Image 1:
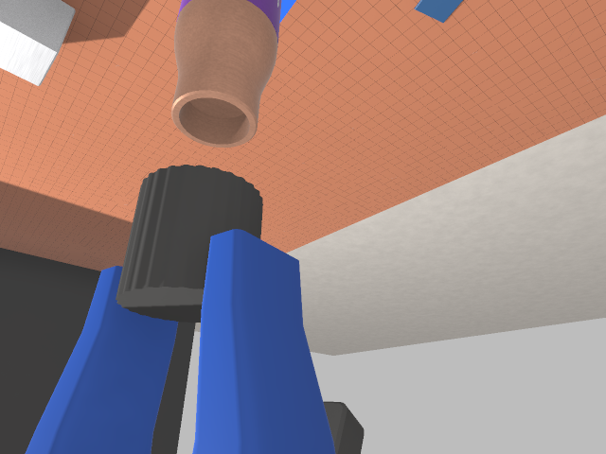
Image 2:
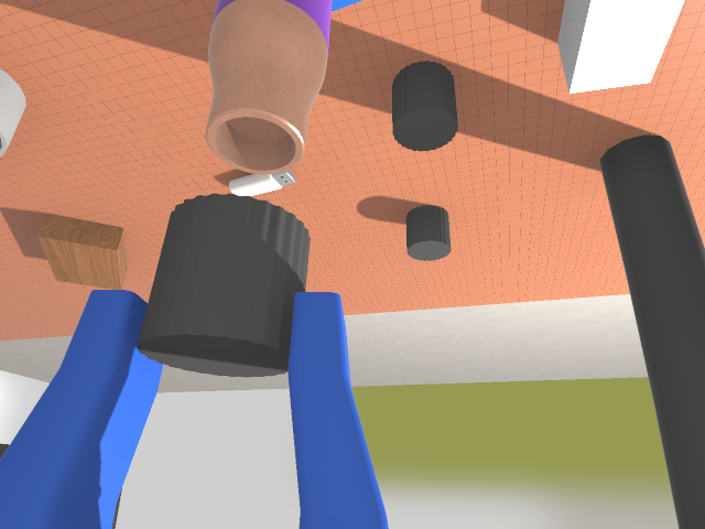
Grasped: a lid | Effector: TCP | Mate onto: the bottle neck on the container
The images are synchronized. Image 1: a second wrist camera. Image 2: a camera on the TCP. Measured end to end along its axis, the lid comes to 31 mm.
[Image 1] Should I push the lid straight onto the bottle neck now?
Yes. It's lined up and straight, so guide it straight on.

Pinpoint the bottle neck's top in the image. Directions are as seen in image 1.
[214, 122]

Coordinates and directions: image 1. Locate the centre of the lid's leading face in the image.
[203, 198]

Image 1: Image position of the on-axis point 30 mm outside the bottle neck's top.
[201, 206]

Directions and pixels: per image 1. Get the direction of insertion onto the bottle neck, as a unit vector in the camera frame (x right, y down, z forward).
[0.03, -0.90, 0.44]

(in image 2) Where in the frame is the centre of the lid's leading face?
[241, 233]

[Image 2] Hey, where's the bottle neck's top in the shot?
[255, 145]

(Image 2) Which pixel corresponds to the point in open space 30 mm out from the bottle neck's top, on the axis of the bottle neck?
[240, 243]

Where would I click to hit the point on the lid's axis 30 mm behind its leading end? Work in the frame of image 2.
[221, 352]

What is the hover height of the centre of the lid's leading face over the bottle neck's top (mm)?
27 mm

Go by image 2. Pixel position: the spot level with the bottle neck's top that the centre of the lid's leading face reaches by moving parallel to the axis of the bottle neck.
[255, 145]

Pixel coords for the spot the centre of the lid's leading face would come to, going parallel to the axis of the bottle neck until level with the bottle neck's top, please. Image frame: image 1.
[215, 123]
